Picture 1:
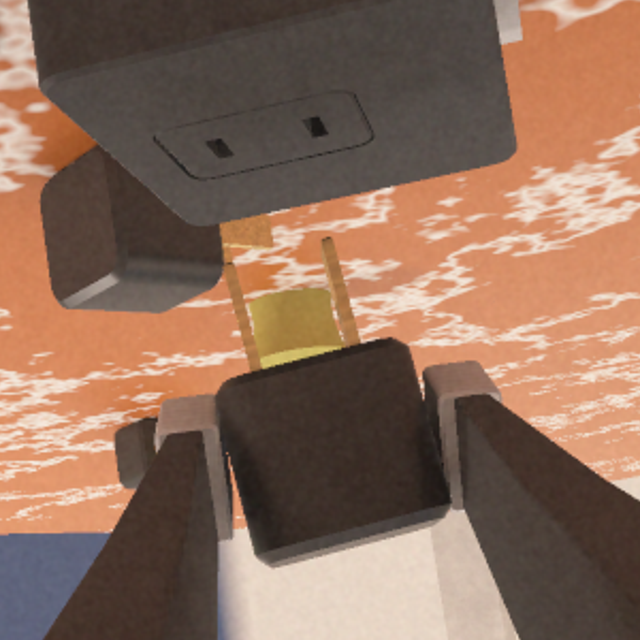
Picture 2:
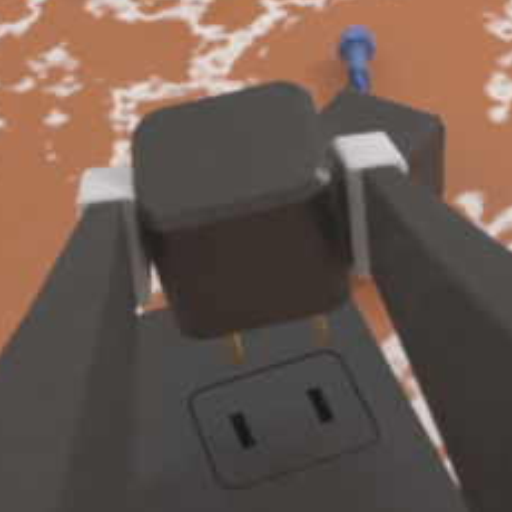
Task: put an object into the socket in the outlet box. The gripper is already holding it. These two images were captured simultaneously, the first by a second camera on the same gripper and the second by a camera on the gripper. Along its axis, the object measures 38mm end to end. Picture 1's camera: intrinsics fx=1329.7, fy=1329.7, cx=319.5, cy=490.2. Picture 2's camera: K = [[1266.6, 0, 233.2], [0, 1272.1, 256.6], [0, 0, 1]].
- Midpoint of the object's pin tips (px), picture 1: (277, 255)
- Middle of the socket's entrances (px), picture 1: (267, 138)
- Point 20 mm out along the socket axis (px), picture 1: (290, 290)
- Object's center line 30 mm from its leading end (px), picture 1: (338, 482)
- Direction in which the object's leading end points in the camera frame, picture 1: [-0.26, -0.96, 0.08]
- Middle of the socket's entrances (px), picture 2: (281, 417)
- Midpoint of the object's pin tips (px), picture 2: (279, 344)
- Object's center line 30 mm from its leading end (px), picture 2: (237, 192)
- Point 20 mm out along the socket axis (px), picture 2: (271, 328)
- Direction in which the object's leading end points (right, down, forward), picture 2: [0.21, 0.70, 0.68]
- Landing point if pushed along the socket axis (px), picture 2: (286, 409)
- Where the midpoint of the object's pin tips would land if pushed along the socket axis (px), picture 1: (260, 142)

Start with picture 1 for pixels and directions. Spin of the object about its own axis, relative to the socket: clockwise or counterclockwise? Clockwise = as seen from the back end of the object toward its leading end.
Clockwise

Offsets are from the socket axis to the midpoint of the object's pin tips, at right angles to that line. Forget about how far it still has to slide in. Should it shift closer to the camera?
Yes

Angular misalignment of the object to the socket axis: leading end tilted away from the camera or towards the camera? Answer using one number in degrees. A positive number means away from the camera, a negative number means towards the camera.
-1

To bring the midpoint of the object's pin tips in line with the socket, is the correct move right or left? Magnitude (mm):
Right, 1.0 mm

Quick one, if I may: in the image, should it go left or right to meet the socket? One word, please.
right
